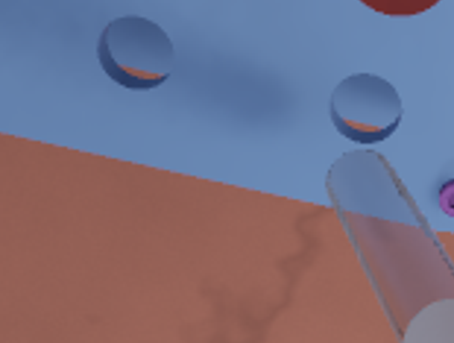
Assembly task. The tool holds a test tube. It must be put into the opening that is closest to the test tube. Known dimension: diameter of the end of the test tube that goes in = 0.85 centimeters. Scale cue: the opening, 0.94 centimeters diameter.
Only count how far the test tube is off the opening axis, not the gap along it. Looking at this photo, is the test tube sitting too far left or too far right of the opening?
It's sitting too far right.
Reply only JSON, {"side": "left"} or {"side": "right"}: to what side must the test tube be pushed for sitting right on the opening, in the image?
{"side": "left"}
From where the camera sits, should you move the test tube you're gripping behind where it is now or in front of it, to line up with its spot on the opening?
In front
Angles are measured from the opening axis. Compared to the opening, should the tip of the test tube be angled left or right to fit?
Right.
